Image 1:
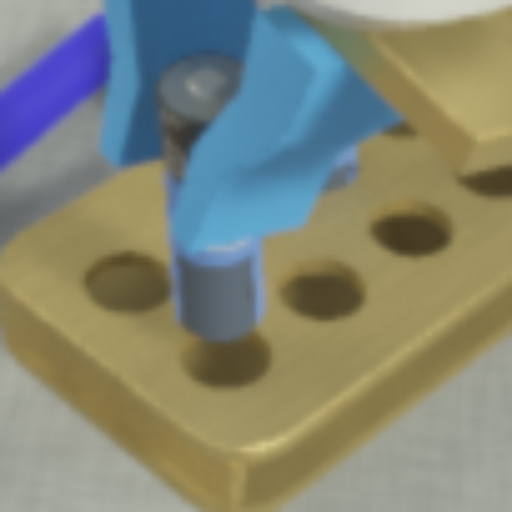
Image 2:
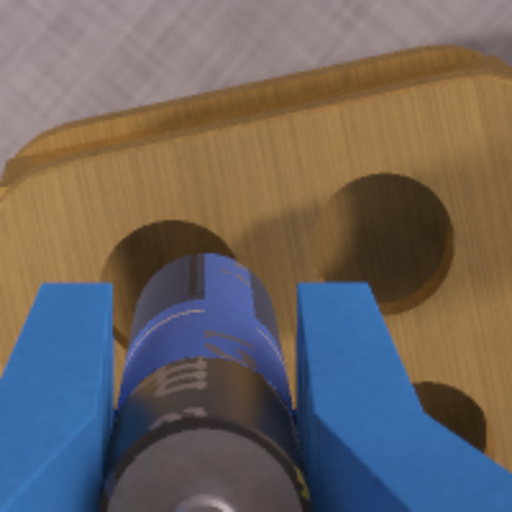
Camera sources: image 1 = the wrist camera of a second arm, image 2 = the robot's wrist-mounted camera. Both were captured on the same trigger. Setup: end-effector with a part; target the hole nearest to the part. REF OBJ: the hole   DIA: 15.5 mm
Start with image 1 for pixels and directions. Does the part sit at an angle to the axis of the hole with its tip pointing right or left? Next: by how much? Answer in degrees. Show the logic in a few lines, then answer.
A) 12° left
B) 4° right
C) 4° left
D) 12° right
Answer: Tip at [219, 307]
50 mm back along its center line: [206, 86]
If it were straight, that would be at [232, 57]
The difference has a component of 24.3 px left
At about 7.07 px/mm, that's 24.3 / 7.07 = 3.4 mm
Its back end leans asin(3.4 / 50) = 4° that way, so its tip points right
Answer: B
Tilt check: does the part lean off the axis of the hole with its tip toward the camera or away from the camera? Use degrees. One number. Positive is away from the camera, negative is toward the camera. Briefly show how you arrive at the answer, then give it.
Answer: Tip at [219, 307]
50 mm back along its center line: [206, 86]
If it were straight, that would be at [232, 57]
The difference has a component of 27.7 px toward the camera
At about 4.29 px/mm, that's 27.7 / 4.29 = 6.5 mm
Its back end leans asin(6.5 / 50) = 7° that way, so its tip points away from the camera
Answer: 7
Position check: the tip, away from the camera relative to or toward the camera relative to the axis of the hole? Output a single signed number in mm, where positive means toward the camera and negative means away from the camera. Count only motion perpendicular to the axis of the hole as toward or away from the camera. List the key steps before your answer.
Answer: Image 1: tip at [219, 307], hole at [225, 355]
Image 2: tip at [204, 325], hole at [171, 292]
Let g be the gap along the axis, d the offset away from image 1's camera, and s the offset to the right in image 1
s ≈ -1.4 mm
In image 1 it looks 7.6 mm out along the axis: 0.7 g + 0.72 d = 7.6
In image 2 it looks 3.0 mm across the axis (right is positive): 0.75 d - 0.67 s = 3.0
Solving: g = 8.0 mm, d = 2.7 mm
Answer: -2.7
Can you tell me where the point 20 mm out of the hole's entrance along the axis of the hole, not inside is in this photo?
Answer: [230, 265]
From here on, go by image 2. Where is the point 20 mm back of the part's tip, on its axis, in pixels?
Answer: [204, 387]
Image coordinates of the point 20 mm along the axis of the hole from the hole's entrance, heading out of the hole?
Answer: [180, 373]
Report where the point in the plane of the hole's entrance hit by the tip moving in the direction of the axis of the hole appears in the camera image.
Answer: [199, 295]
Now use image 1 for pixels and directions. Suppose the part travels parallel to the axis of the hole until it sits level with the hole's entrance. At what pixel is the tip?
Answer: [217, 342]
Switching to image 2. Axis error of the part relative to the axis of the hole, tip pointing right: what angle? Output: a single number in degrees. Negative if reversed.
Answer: 3
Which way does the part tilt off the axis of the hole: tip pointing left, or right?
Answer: Right
